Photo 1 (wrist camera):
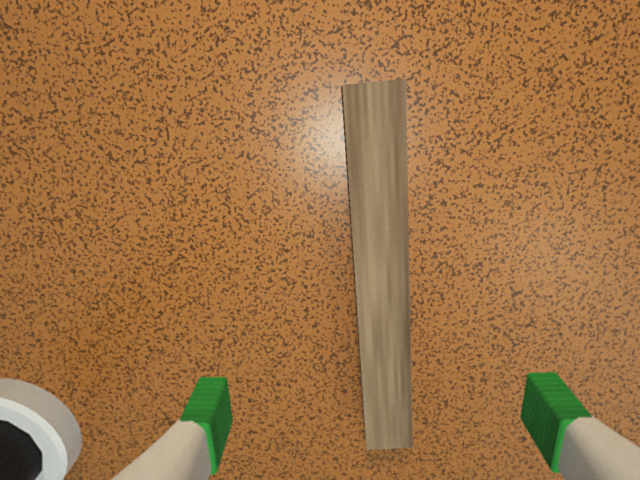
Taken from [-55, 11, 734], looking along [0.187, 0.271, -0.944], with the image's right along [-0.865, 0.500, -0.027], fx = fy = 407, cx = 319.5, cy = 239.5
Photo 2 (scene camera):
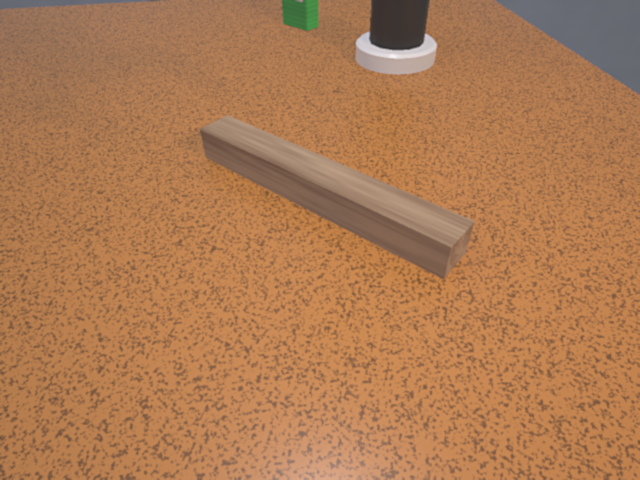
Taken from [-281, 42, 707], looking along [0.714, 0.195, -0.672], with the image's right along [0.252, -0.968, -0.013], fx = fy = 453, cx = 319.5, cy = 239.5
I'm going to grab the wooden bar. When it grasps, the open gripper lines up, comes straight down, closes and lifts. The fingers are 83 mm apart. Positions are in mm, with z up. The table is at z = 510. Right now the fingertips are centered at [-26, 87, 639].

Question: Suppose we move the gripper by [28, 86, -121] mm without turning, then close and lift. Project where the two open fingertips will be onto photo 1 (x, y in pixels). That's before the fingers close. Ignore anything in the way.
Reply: [313, 380] and [445, 379]

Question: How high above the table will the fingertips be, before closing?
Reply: 8 mm

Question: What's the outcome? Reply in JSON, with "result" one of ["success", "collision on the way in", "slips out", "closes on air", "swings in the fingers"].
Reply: {"result": "success"}

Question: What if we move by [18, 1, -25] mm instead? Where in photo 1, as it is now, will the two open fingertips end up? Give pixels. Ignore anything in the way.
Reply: [207, 373] and [443, 369]

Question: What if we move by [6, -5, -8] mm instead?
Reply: [210, 375] and [483, 371]
